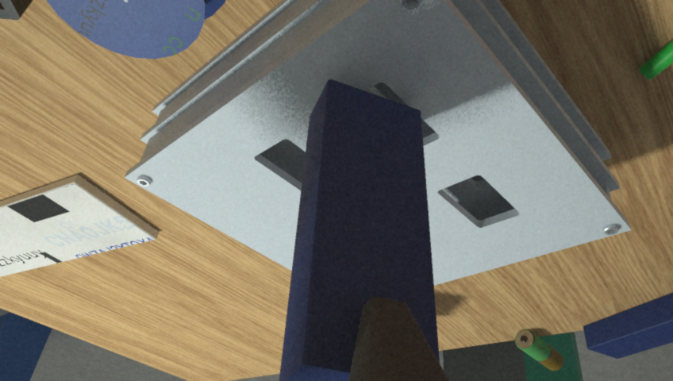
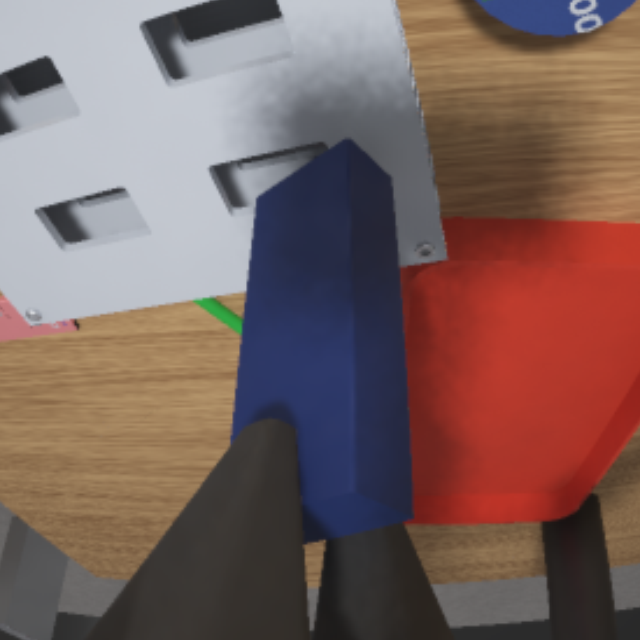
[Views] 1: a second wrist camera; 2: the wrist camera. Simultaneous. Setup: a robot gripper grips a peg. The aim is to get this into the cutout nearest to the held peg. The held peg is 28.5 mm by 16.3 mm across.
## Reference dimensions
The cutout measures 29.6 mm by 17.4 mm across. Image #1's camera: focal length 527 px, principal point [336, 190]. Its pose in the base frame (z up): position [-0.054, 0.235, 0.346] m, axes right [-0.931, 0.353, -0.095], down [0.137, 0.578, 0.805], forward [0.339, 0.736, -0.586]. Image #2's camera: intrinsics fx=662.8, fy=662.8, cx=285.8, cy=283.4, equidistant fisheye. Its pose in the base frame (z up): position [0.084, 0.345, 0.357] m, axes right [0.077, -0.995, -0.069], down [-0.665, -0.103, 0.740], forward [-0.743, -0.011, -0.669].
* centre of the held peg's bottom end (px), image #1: [364, 114]
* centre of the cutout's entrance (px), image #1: [390, 122]
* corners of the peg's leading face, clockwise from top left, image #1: [328, 78], [422, 110], [396, 146], [308, 118]
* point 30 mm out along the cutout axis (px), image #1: [386, 202]
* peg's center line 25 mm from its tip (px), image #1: [363, 181]
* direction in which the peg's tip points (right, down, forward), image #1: [0.05, -0.78, 0.62]
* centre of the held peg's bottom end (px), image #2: [323, 188]
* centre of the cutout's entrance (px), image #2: [275, 181]
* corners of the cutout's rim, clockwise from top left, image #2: [206, 166], [325, 140], [344, 196], [231, 218]
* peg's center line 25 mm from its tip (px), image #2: [321, 271]
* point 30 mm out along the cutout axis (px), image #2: [264, 271]
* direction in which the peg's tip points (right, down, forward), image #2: [0.05, -0.78, 0.62]
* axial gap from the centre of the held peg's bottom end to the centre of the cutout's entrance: 6 mm
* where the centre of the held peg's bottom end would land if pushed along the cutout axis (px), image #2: [323, 172]
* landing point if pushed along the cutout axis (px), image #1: [365, 100]

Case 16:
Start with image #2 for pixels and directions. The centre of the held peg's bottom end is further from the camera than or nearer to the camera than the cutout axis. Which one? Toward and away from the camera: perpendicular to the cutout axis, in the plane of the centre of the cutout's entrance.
nearer

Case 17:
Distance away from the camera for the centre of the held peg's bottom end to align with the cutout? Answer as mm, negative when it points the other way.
4

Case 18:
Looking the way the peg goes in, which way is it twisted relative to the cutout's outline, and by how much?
Counterclockwise, 26°

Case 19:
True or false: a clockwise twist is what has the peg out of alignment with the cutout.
False

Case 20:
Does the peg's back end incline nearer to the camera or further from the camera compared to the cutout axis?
further

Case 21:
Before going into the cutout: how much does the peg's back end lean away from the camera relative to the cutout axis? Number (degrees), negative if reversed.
3

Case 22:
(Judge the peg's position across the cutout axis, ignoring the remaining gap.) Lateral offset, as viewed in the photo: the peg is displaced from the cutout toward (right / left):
Right

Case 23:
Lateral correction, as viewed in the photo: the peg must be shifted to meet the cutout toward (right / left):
Left

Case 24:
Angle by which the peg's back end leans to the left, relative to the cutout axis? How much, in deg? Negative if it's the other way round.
-1
